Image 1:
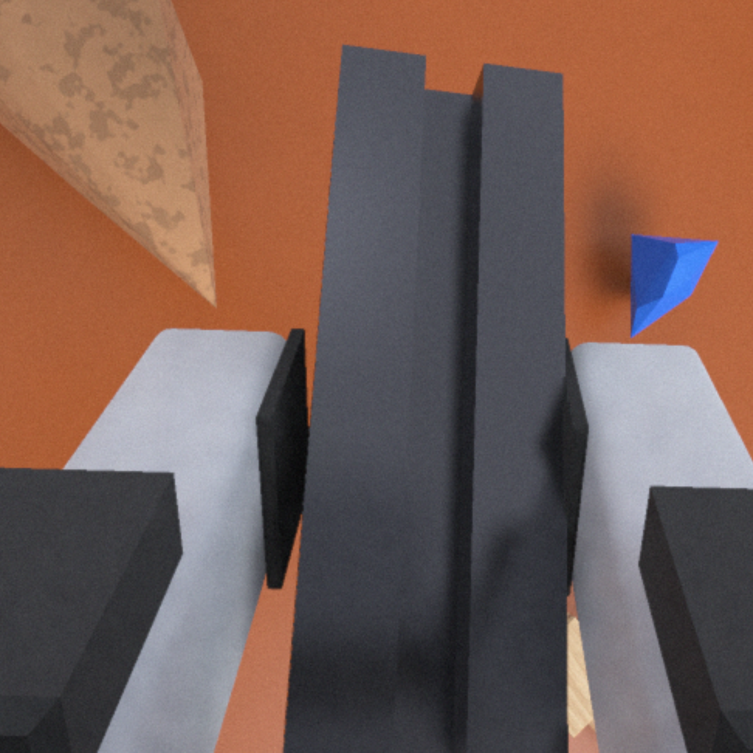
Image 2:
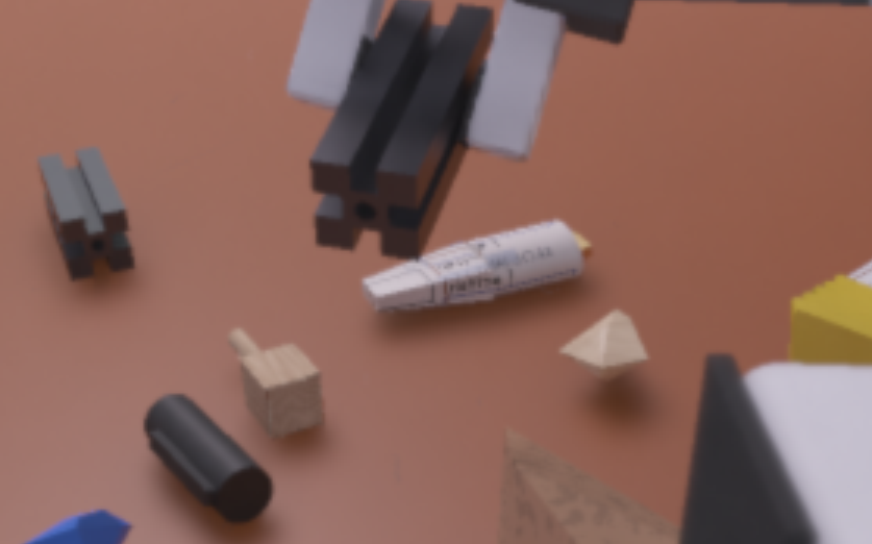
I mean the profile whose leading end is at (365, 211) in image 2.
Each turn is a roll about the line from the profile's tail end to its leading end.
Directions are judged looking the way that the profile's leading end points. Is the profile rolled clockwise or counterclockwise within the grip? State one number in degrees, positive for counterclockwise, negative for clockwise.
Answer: -9

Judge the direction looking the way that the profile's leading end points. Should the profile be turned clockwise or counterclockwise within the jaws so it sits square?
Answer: Counterclockwise

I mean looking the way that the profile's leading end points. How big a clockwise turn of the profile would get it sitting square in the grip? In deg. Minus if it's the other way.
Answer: -9

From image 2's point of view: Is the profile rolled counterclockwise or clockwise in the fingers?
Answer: Counterclockwise
